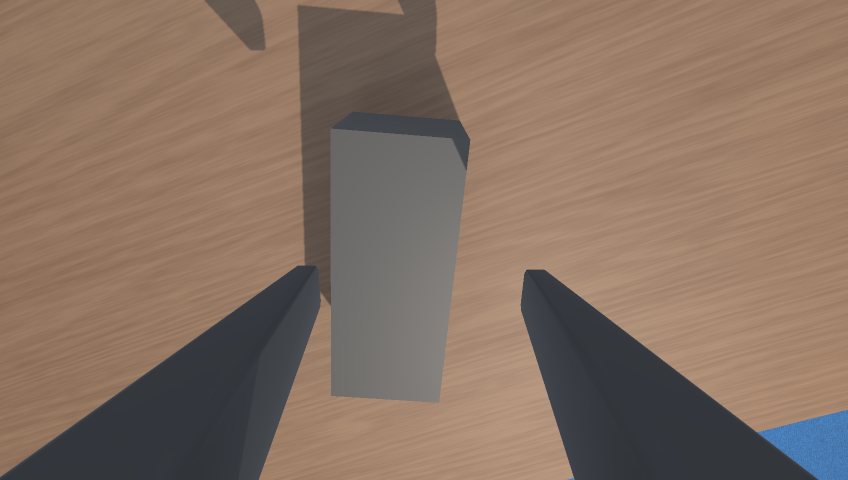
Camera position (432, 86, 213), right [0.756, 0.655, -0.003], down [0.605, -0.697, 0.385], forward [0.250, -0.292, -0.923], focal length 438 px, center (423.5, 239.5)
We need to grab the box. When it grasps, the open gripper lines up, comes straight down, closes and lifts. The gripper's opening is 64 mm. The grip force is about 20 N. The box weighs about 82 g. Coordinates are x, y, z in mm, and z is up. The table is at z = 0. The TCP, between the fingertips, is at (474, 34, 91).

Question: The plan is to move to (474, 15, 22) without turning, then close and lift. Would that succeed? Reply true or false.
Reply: true

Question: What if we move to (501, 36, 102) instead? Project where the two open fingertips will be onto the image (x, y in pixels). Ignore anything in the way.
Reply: (386, 348) and (594, 352)

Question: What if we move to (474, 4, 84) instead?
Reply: (274, 332) and (455, 335)

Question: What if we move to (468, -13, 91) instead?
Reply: (223, 365) and (409, 368)

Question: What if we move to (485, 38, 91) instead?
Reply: (354, 295) and (554, 299)
